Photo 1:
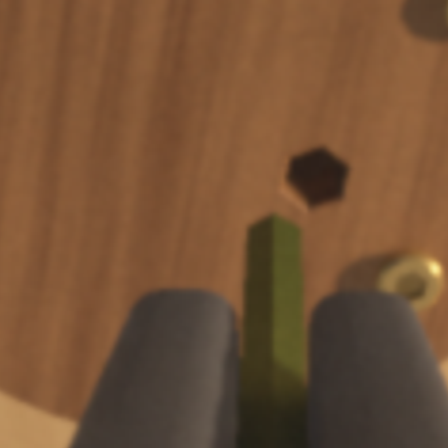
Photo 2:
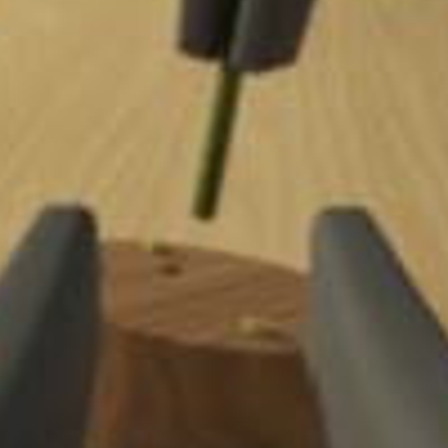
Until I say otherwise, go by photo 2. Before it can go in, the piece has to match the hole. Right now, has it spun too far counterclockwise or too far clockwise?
counterclockwise

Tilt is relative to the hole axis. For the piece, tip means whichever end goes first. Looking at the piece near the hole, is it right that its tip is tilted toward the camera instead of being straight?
No

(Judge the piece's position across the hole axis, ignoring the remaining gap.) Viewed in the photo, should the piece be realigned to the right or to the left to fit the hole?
Left

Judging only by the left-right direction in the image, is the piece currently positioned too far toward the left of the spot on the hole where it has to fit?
No

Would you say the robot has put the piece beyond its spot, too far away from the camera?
No

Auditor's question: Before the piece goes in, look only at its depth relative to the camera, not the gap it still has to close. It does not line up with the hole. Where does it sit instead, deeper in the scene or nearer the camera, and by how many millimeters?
Nearer the camera, 1.4 mm

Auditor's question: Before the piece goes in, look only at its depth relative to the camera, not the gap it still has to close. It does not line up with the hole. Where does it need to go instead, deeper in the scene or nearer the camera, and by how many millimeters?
Deeper in the scene, 1.4 mm
